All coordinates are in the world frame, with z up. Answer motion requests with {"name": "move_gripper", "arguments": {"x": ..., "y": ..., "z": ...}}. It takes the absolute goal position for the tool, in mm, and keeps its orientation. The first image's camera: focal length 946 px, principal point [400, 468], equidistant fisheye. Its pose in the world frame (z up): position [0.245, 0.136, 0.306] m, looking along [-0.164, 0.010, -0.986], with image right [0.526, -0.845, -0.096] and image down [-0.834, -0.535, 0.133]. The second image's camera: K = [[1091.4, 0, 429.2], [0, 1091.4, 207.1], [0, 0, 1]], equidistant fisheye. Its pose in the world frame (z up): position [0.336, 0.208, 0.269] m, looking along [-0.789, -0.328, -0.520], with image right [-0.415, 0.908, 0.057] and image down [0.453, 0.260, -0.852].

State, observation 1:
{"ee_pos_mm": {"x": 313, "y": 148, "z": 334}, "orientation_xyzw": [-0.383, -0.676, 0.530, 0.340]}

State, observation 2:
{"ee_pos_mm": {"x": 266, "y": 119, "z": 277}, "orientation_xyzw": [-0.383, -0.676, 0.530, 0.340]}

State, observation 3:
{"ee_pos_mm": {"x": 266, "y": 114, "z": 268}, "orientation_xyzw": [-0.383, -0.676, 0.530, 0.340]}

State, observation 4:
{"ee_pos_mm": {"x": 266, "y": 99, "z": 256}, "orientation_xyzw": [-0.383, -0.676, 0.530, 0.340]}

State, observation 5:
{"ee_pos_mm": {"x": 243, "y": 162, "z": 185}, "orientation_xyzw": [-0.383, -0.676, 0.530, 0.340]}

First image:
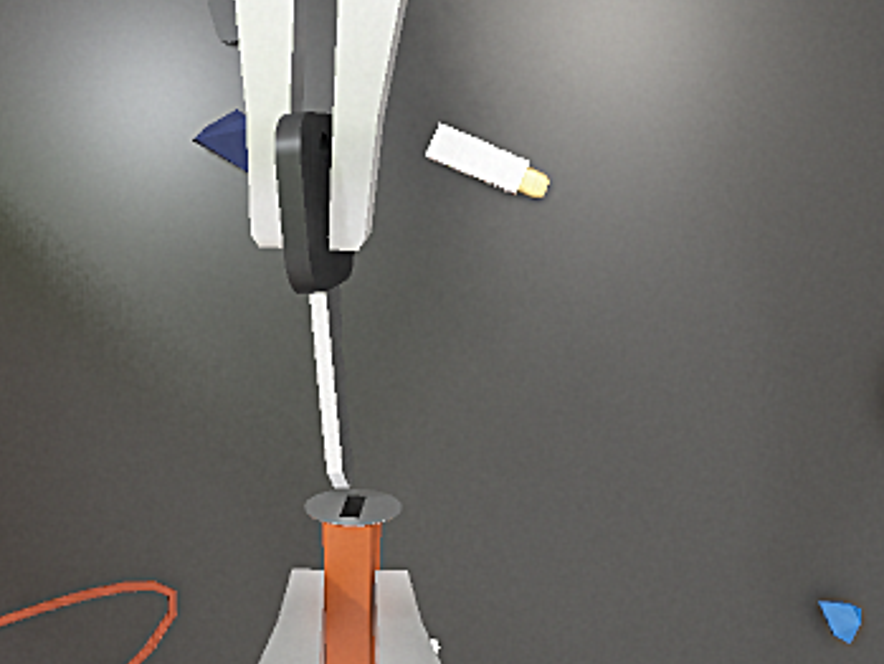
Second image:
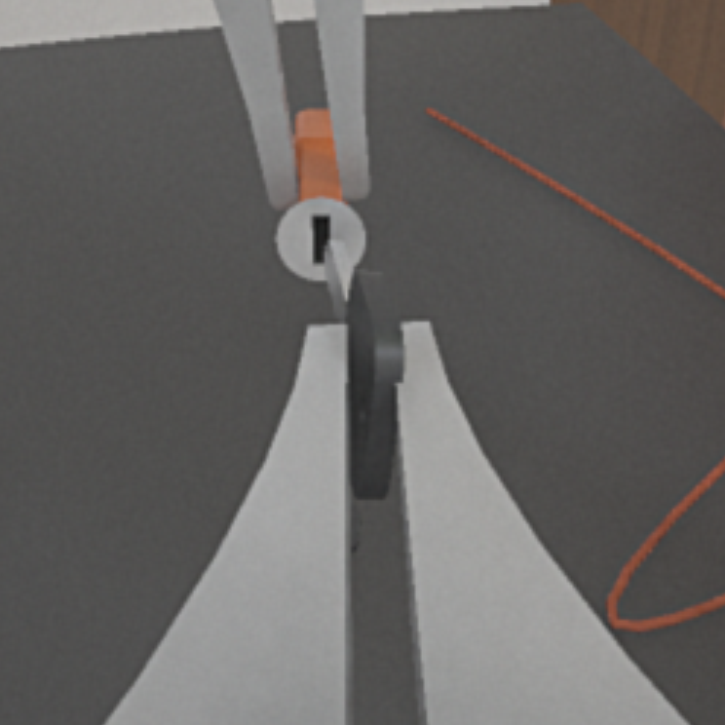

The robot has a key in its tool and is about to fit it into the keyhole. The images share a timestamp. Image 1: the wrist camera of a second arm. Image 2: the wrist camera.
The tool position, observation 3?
{"x": 266, "y": 114, "z": 268}
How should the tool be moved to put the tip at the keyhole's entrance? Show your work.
Now at {"x": 243, "y": 162, "z": 185}
Move by {"x": -2, "y": -3, "z": 1}
x: 243 - 2 = 241
y: 162 - 3 = 159
z: 185 + 1 = 186
=> {"name": "move_gripper", "arguments": {"x": 241, "y": 159, "z": 186}}
